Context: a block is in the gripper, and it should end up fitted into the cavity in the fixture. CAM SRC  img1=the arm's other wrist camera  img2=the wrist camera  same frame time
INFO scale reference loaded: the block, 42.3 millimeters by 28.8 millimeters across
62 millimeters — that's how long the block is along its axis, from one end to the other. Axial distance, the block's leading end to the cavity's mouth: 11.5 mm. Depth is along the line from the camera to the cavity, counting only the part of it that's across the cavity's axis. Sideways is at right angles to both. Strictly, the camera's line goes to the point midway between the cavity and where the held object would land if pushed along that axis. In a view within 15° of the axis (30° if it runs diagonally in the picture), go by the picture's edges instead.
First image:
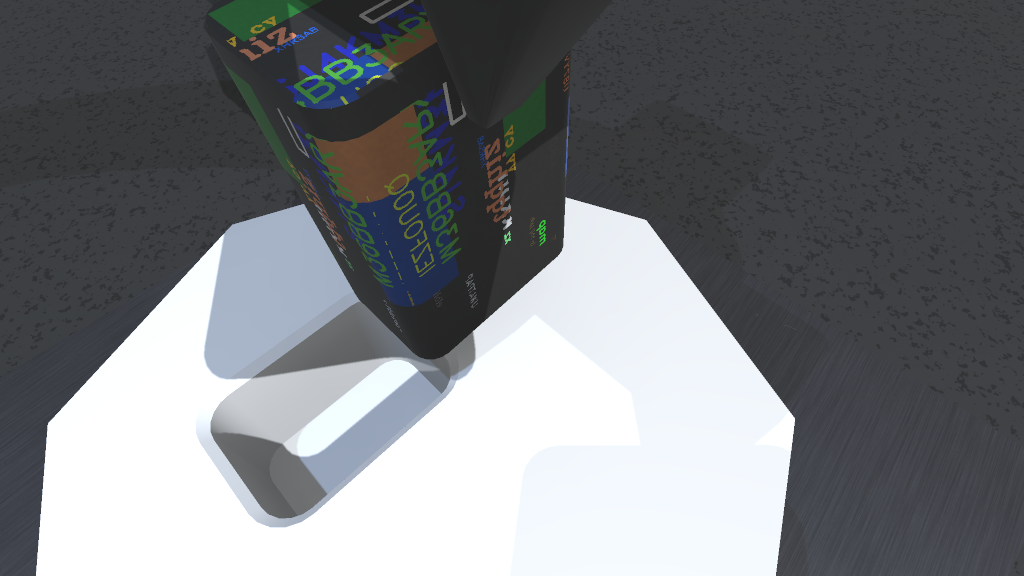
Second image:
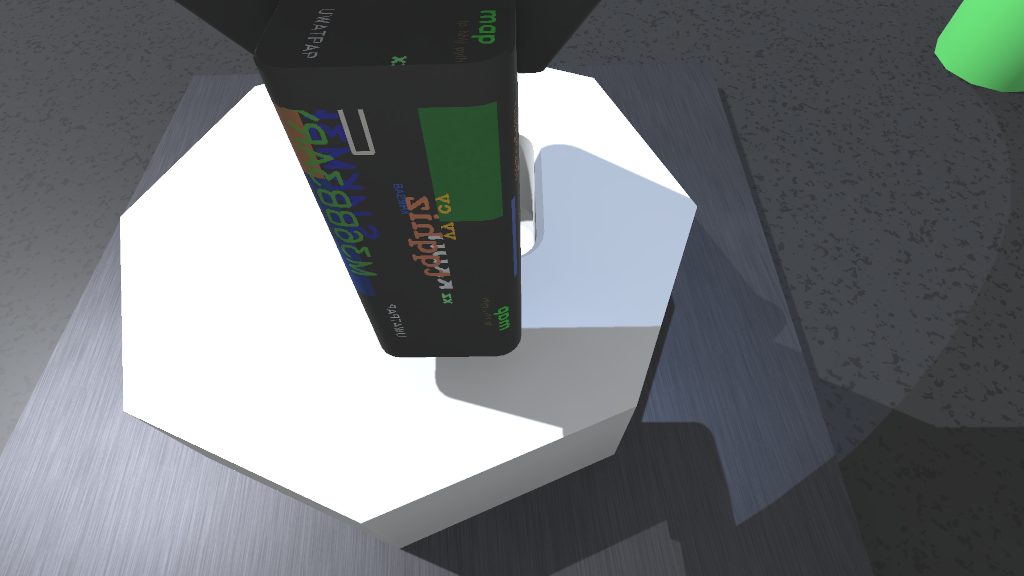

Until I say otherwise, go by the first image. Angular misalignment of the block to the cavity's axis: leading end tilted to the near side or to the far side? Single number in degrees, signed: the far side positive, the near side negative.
1
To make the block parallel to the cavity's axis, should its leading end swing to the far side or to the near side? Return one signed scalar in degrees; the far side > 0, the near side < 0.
-1
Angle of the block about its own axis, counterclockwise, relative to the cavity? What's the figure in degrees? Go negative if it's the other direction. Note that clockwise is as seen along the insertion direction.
0
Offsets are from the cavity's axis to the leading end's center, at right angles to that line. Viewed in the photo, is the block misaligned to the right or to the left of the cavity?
Right
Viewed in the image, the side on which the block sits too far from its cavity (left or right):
Right
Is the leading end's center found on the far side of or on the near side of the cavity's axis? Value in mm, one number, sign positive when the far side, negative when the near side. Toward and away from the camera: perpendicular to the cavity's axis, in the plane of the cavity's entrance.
11.7
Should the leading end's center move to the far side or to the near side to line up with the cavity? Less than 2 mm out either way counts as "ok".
Near side
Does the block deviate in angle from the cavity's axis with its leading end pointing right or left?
Right
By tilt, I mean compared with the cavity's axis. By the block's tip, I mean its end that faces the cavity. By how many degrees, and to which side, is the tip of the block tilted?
3° to the right
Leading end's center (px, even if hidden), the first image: (460, 265)
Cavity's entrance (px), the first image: (331, 391)
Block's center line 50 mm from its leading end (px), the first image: (413, 65)
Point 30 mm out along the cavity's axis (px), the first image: (278, 318)
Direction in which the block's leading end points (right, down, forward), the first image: [0.06, 0.53, 0.85]
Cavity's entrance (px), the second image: (474, 186)
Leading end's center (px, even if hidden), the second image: (455, 273)
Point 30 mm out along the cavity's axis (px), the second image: (463, 93)
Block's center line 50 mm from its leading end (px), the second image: (416, 61)
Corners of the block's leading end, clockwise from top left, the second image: (403, 207), (518, 205), (519, 355), (379, 356)
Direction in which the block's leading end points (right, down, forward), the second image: [0.03, 0.58, 0.81]
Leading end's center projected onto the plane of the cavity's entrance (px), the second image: (461, 300)
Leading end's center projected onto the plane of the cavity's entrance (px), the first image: (465, 294)
